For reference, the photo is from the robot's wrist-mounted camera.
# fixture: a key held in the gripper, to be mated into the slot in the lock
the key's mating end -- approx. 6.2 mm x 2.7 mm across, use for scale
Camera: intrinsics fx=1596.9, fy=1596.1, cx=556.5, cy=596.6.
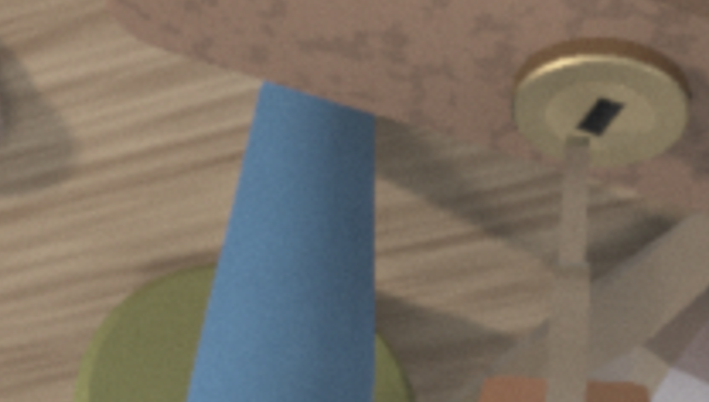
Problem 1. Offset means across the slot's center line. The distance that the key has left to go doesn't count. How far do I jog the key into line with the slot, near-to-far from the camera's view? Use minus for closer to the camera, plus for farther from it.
-1 mm
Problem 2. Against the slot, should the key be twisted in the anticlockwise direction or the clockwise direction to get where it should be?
clockwise
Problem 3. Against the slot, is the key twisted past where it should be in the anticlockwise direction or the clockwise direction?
anticlockwise
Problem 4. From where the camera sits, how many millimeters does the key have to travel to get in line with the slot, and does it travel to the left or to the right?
2 mm, to the right
